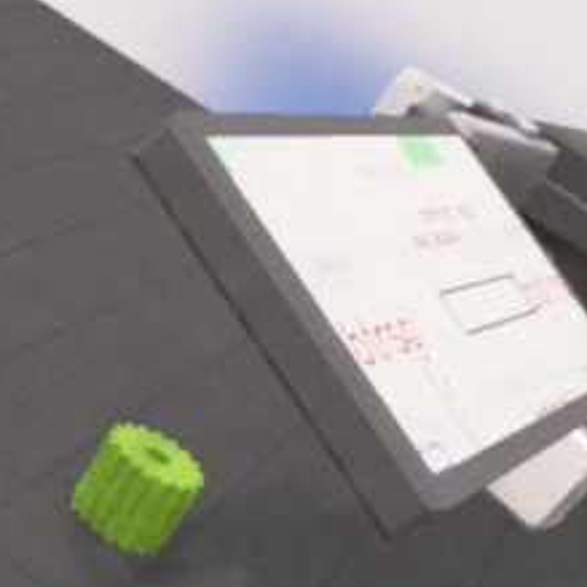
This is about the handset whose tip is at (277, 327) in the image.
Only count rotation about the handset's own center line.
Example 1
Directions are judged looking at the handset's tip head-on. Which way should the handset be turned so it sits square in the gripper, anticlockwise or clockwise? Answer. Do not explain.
anticlockwise

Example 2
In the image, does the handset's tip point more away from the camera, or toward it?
toward

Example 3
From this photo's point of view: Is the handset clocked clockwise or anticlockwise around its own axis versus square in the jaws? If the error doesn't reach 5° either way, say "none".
clockwise

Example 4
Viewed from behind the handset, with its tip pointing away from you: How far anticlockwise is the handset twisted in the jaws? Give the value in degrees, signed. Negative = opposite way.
20
